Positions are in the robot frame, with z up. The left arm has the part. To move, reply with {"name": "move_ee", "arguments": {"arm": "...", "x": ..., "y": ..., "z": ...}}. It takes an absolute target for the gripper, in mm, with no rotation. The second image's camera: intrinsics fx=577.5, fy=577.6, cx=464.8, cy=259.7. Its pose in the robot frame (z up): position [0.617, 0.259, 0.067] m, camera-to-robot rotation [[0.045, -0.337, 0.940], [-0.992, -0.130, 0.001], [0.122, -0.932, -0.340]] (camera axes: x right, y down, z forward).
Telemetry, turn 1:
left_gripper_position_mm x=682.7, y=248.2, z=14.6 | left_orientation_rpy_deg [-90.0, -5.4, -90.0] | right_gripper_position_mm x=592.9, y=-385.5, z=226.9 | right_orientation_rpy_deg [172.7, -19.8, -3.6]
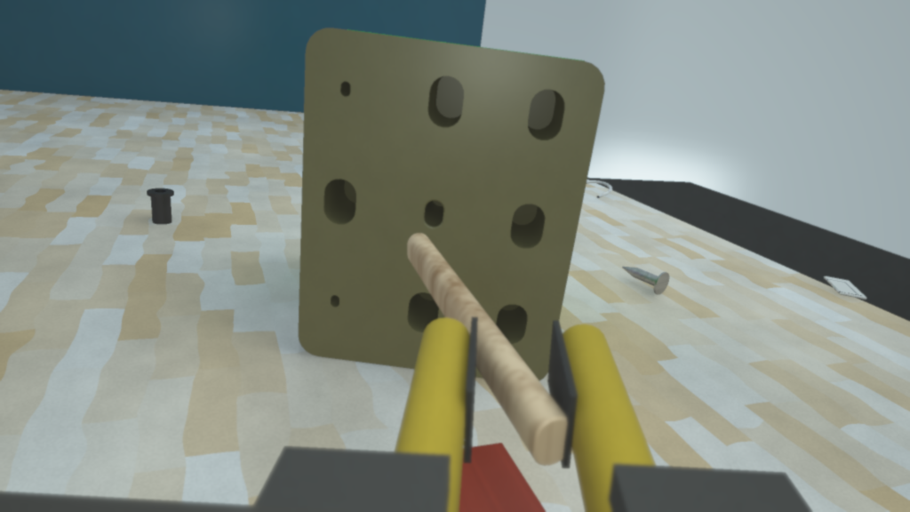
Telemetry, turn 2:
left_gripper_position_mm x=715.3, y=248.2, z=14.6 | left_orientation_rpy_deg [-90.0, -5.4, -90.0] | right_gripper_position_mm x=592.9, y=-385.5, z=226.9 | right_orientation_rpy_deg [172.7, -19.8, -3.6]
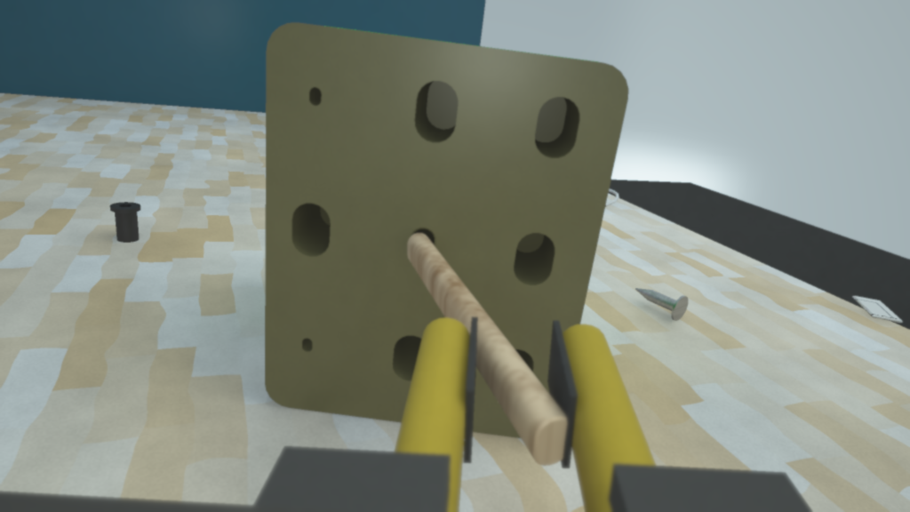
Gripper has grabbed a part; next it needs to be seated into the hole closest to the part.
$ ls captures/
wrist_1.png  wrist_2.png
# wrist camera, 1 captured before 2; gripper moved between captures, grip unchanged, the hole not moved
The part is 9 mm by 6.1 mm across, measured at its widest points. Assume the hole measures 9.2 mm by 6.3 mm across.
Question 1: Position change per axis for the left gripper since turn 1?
x=32.6, y=0.0, z=0.0
